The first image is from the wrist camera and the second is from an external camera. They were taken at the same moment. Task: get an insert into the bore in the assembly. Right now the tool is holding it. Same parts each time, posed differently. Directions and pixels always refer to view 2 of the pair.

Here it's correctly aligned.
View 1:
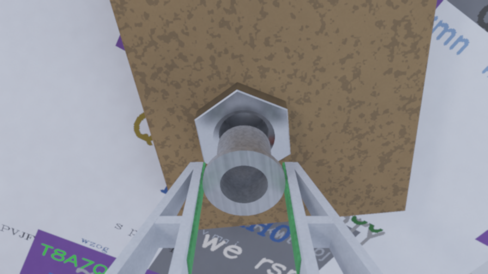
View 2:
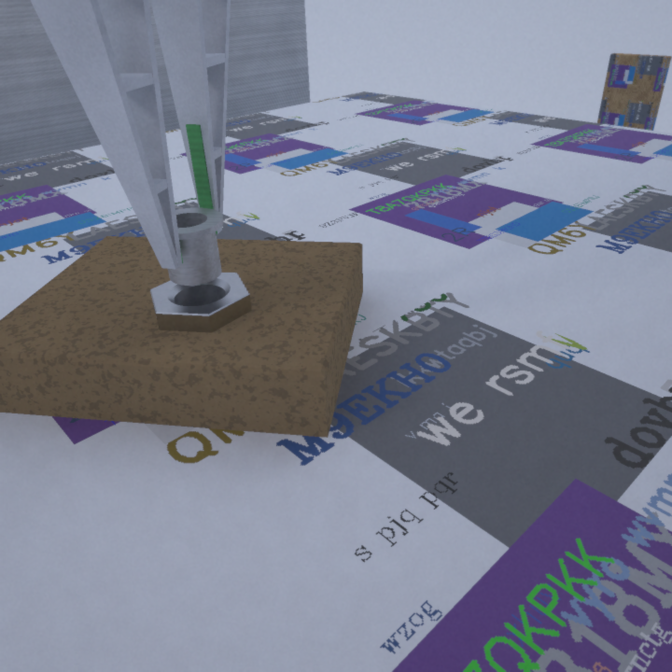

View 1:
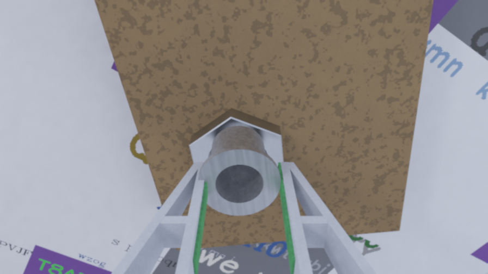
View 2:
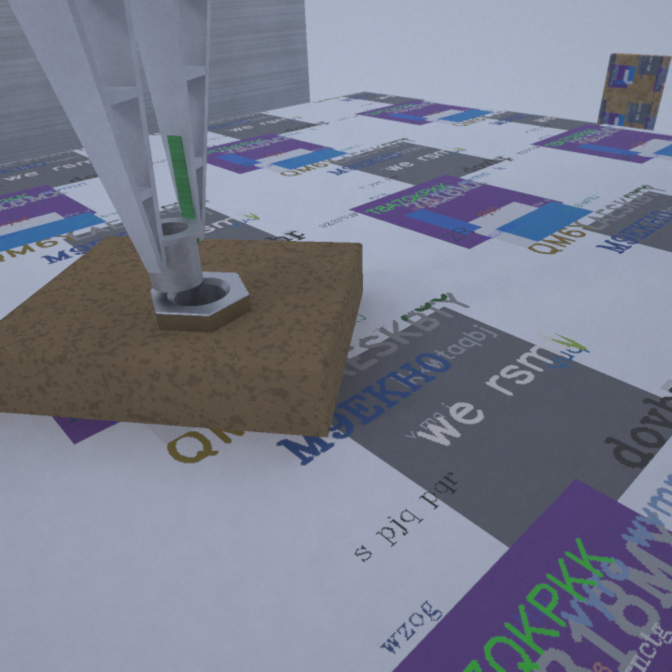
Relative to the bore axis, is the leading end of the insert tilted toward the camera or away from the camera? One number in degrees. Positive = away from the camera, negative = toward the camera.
-2.4

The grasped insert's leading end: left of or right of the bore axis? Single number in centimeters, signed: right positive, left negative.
-0.66

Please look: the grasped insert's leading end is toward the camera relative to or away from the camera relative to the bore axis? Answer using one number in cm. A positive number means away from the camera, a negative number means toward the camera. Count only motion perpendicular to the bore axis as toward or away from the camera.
0.43
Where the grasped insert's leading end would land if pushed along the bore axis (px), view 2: [179, 289]
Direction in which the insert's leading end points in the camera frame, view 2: [0.05, 0.87, 0.49]

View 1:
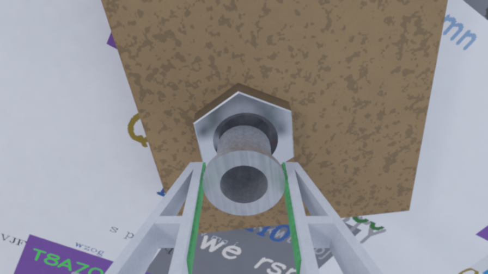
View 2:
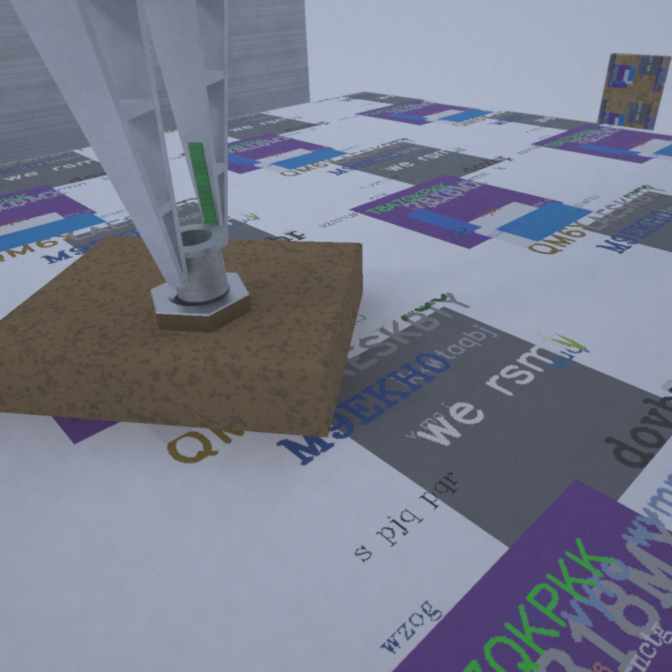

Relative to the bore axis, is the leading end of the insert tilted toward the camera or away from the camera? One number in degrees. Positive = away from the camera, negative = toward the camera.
0.5

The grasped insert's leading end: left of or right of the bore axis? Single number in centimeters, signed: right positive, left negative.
0.15

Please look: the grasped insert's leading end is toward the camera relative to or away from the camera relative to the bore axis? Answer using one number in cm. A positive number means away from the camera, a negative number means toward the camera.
-0.16
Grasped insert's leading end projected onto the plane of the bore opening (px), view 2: [203, 292]
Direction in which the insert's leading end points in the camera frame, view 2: [0.07, 0.84, 0.54]

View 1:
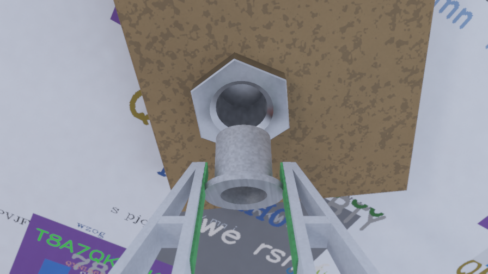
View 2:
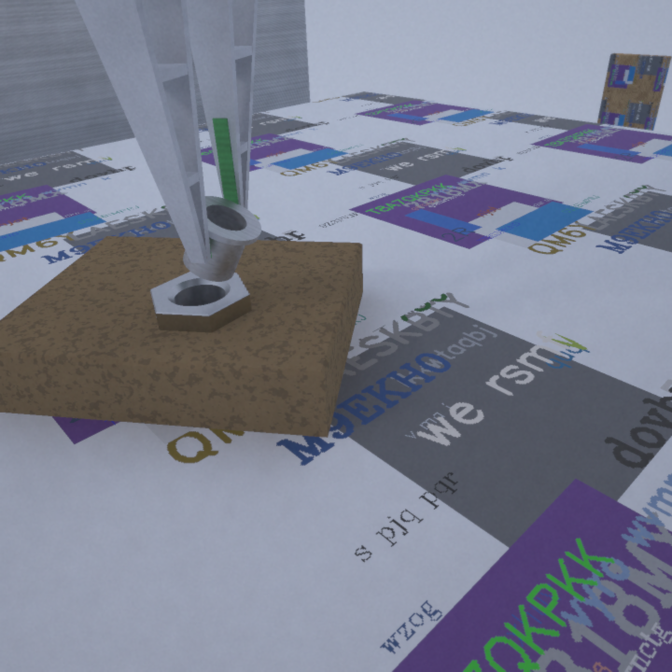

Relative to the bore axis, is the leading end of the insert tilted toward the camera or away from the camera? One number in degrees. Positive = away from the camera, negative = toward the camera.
14.4

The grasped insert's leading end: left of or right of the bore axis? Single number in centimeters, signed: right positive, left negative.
0.49

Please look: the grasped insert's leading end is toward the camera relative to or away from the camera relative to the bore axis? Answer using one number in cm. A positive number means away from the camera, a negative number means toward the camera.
-0.23
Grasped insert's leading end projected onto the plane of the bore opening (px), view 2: [213, 291]
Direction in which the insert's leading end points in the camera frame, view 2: [-0.41, 0.71, 0.58]
